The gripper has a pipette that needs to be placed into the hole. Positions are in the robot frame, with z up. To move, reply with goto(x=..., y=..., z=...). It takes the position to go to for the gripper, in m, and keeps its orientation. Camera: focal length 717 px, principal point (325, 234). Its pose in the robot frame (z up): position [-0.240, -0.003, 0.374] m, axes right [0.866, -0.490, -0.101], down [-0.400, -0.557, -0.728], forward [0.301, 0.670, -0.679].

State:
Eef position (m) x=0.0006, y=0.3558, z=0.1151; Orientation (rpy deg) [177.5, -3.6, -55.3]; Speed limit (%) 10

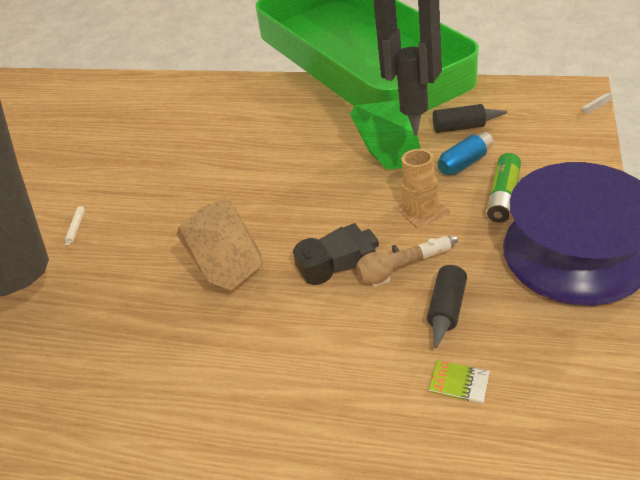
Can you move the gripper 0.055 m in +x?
goto(x=0.0556, y=0.3558, z=0.1151)
